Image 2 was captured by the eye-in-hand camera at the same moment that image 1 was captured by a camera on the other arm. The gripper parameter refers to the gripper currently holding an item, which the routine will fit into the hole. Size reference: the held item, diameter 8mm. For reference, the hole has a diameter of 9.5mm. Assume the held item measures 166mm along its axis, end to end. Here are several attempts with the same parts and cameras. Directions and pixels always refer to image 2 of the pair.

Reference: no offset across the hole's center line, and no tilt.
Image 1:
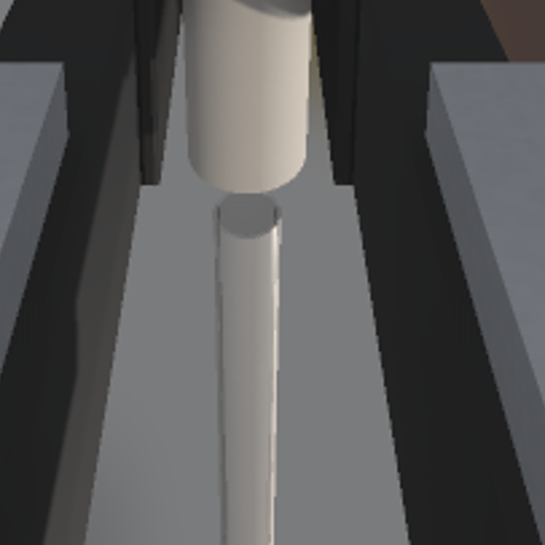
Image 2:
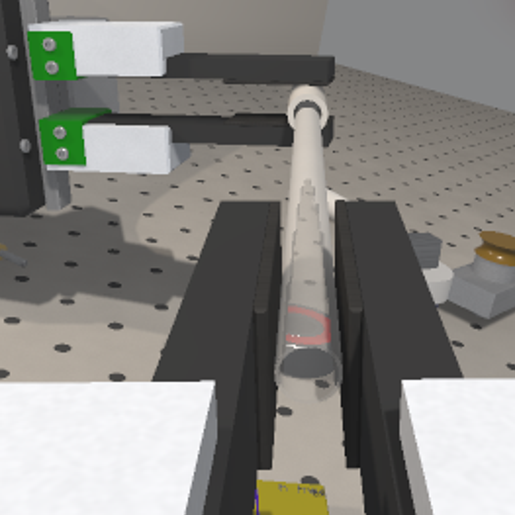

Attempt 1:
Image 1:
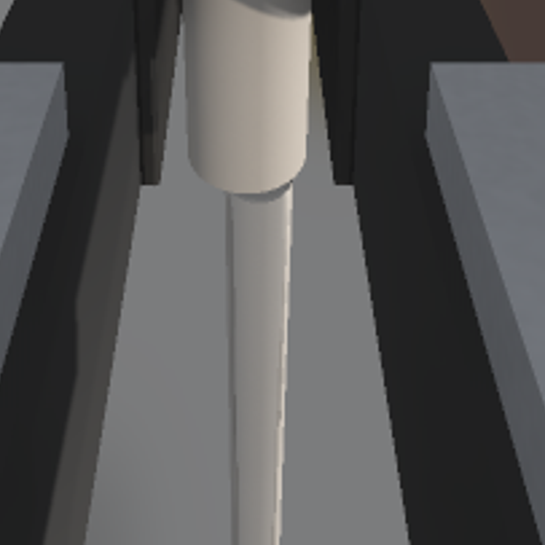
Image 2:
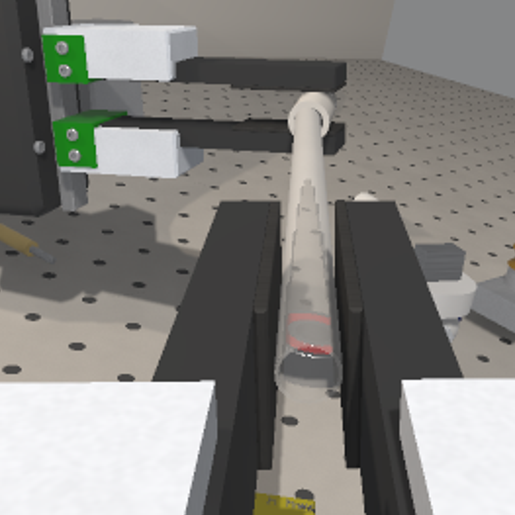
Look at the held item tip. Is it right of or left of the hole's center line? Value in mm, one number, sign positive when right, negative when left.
0
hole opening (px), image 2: (308, 121)
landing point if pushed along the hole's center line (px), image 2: (308, 117)

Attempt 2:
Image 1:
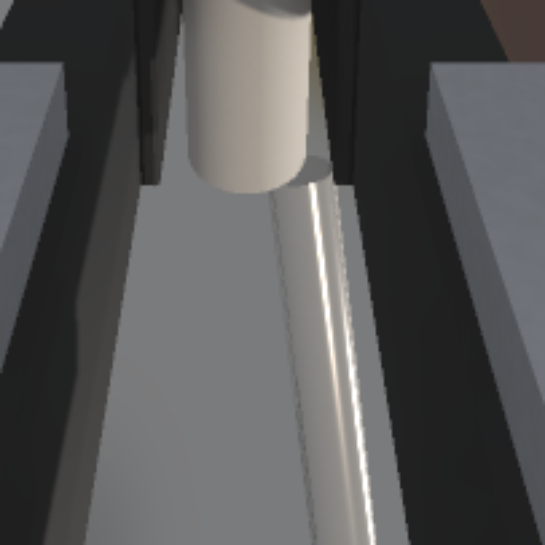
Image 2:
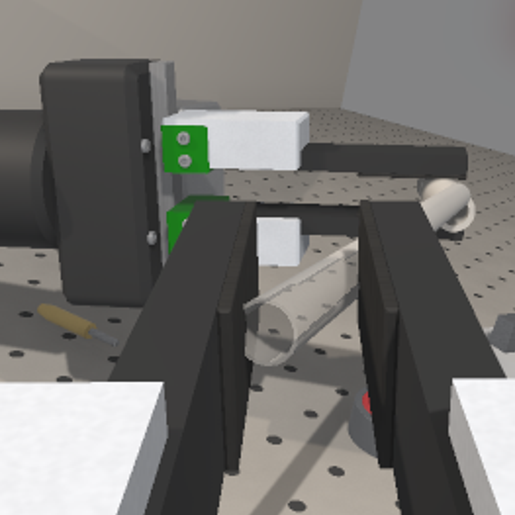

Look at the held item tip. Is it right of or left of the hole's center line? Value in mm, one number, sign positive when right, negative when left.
0
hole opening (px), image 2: (454, 211)
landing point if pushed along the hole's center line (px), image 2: (456, 193)

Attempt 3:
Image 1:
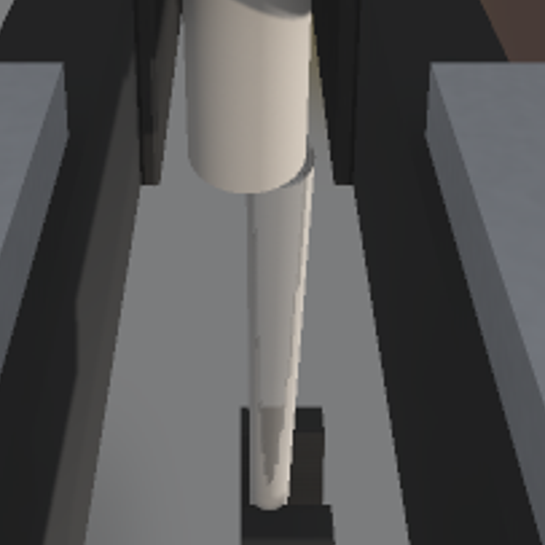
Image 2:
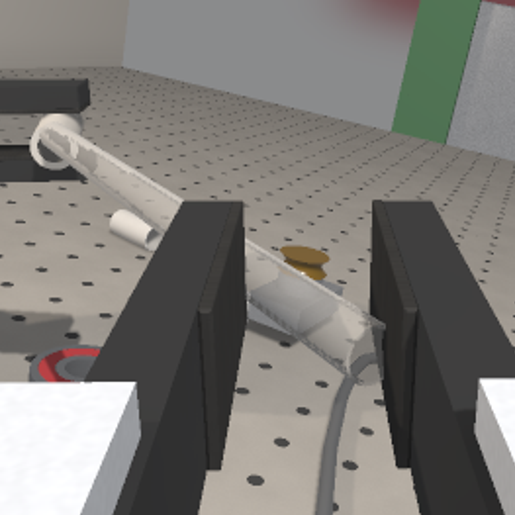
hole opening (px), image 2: (54, 147)
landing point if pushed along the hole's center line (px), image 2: (54, 134)

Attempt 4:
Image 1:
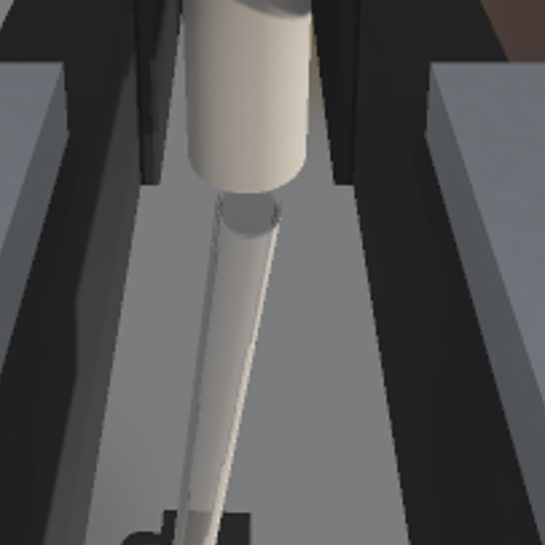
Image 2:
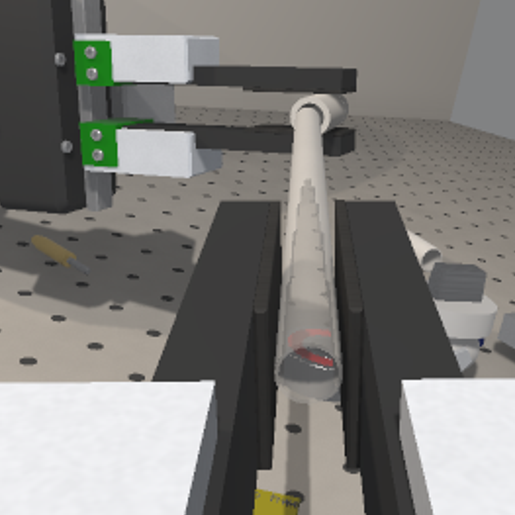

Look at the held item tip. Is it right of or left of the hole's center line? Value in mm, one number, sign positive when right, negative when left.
1
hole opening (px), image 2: (310, 117)
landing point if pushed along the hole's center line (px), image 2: (314, 117)

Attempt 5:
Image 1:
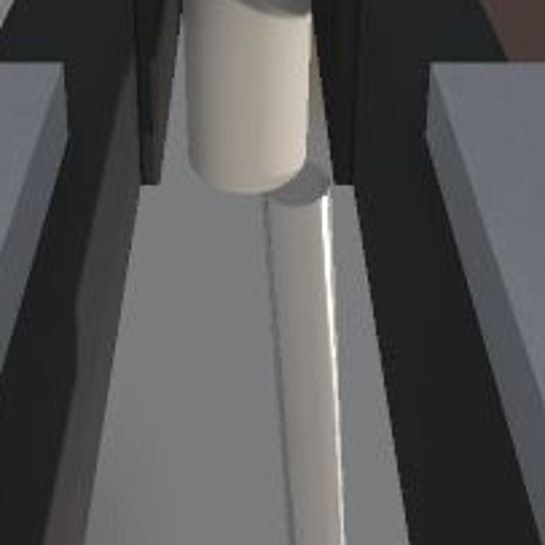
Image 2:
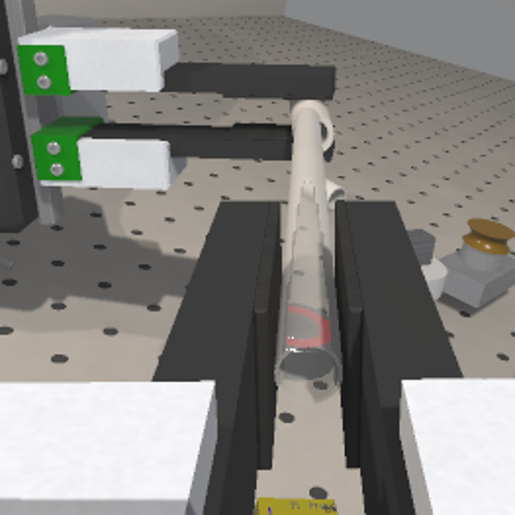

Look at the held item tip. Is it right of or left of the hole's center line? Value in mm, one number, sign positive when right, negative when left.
-2
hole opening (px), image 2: (313, 134)
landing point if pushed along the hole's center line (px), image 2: (307, 117)
